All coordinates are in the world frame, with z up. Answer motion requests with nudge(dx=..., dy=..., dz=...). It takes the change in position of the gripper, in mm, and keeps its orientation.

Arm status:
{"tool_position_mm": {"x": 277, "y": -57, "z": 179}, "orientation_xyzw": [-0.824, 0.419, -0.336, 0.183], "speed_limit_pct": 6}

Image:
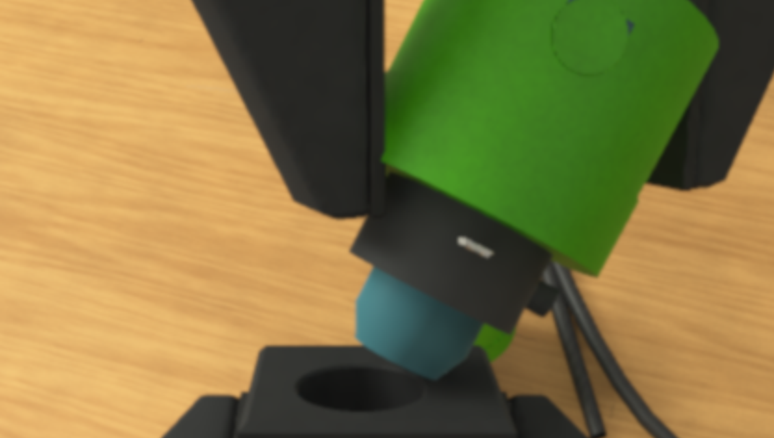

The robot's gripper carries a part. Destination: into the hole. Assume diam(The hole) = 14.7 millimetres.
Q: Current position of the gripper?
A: {"x": 277, "y": -57, "z": 179}

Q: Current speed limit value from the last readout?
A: 6%
